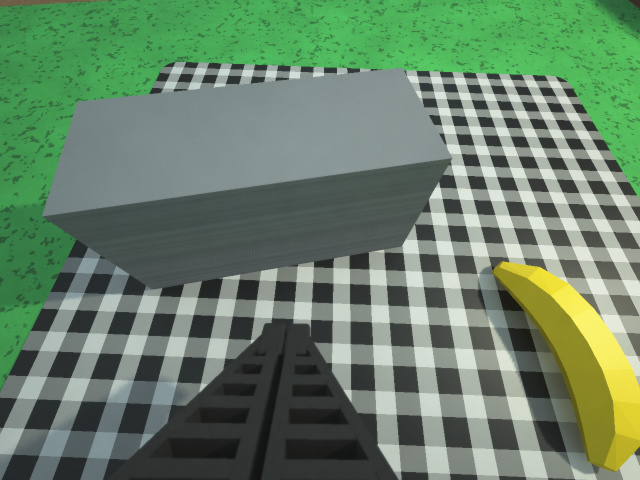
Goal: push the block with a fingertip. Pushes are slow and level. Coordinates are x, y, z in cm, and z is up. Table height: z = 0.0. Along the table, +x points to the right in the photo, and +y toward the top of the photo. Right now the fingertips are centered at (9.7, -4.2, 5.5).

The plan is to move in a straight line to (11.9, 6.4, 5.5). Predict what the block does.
It slides, and turns counterclockwise by about 35° (seen from above).

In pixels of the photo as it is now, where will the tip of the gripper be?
(341, 130)

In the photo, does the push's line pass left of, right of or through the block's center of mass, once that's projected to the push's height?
Right of it

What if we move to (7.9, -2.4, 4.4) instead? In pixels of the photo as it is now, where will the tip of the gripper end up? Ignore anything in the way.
(250, 298)

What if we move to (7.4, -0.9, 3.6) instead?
(245, 272)

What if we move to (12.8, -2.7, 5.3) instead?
(372, 300)

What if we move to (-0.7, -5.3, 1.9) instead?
(54, 380)
